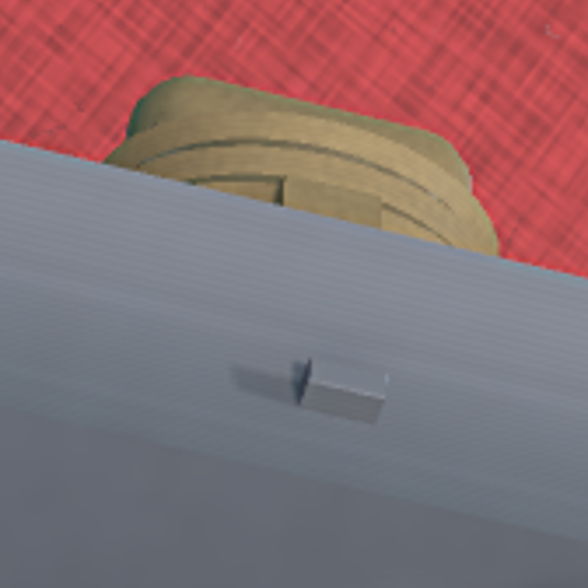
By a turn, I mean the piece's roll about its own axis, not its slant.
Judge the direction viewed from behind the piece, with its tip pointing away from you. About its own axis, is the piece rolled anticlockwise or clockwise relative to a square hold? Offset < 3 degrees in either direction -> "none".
Clockwise
